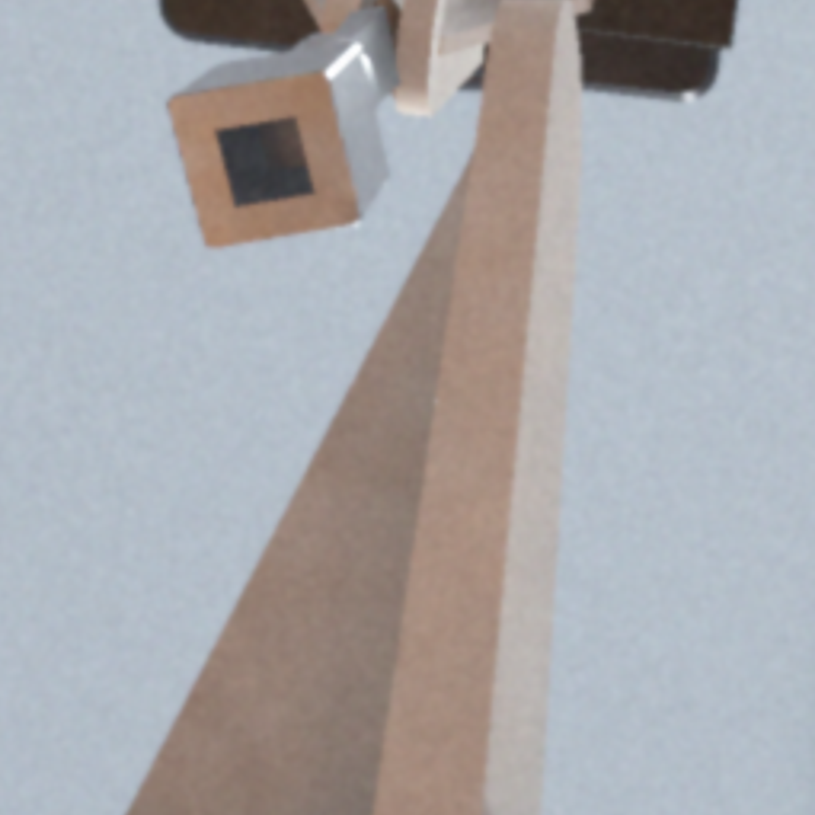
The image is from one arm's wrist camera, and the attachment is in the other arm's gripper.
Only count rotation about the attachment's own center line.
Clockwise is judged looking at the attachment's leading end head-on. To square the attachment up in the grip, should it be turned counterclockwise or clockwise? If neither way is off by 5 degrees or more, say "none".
Clockwise

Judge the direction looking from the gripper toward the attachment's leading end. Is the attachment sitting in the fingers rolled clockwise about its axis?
Yes

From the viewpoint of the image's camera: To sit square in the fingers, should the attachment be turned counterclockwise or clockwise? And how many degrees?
Clockwise, 17.2 degrees
